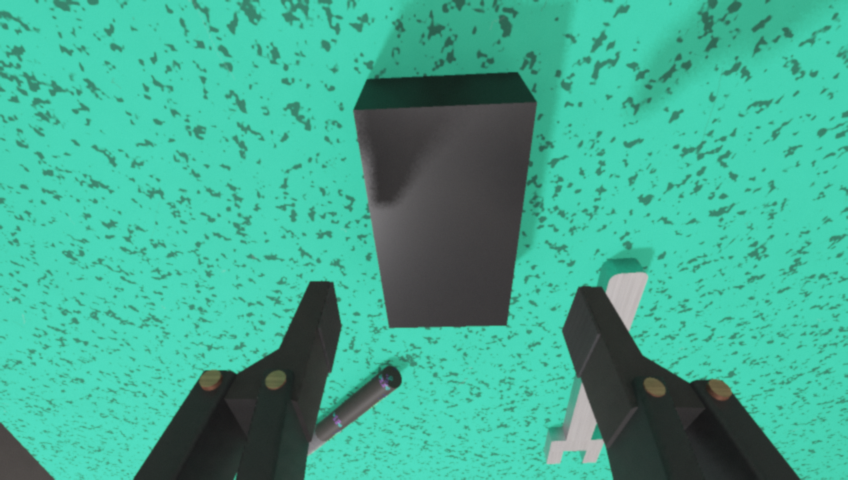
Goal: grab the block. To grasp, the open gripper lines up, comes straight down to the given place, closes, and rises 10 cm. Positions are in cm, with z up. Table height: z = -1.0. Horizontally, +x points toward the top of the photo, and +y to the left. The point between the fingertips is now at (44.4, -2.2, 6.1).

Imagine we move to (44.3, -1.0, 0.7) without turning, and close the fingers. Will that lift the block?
No

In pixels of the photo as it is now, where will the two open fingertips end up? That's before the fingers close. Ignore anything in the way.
(332, 213) and (504, 216)

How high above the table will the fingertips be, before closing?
1.7 cm

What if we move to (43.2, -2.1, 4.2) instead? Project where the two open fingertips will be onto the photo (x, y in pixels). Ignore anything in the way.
(348, 288) and (544, 291)

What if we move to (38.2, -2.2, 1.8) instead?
(368, 322) and (515, 325)
